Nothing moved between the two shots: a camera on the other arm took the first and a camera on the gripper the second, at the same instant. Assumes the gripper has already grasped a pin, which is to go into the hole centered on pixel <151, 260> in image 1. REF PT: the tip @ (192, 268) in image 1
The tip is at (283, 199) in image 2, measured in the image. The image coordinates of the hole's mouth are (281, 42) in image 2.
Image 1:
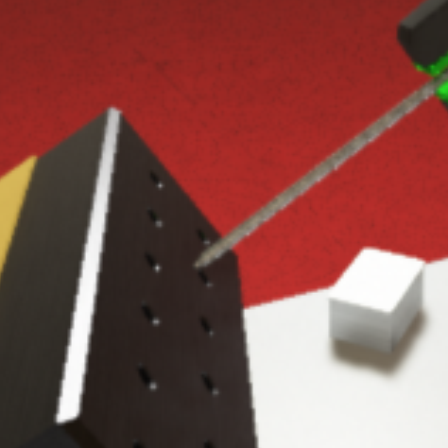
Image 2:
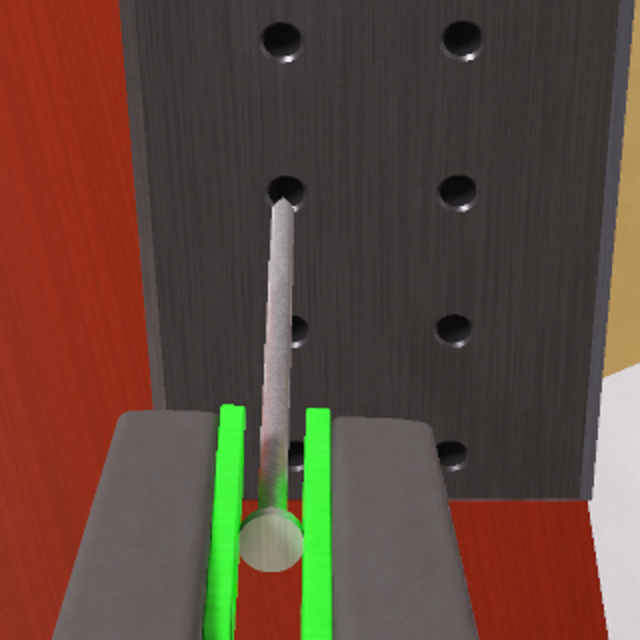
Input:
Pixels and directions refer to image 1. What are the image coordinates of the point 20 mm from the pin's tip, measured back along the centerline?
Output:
(291, 193)

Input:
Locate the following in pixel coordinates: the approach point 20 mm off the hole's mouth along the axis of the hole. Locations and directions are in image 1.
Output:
(245, 198)

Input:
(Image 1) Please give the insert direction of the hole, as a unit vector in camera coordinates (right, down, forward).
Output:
[-0.80, 0.58, 0.19]

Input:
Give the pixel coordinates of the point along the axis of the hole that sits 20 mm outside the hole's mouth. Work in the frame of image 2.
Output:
(273, 165)

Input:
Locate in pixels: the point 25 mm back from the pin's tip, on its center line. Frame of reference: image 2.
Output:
(279, 318)

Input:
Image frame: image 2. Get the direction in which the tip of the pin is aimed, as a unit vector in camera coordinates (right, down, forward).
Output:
[0.01, -0.47, 0.88]

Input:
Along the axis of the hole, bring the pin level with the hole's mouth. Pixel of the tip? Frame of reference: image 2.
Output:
(286, 147)

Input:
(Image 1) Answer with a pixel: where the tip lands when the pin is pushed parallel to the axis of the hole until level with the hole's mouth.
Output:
(150, 296)

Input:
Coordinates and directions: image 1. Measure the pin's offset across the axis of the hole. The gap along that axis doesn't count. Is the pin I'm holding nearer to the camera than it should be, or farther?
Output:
It's nearer than it should be.

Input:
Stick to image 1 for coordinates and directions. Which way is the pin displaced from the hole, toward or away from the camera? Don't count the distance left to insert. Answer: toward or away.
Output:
toward

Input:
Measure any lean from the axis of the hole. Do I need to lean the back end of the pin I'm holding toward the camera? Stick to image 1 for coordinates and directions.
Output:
Yes.

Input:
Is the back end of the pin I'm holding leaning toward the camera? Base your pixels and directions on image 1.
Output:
No.

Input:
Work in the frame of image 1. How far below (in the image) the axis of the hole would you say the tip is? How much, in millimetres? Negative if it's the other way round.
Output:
4.7

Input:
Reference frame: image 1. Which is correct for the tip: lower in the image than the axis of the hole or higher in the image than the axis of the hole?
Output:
Lower

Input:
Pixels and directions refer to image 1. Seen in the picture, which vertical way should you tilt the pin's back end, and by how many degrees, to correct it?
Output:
Down, 4°

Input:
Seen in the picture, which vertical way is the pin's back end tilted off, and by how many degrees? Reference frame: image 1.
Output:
Up, 4°

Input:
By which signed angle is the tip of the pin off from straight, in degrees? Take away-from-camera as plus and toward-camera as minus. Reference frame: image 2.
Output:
+12°

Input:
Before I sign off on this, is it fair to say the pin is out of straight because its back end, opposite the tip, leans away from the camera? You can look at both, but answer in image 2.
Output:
No
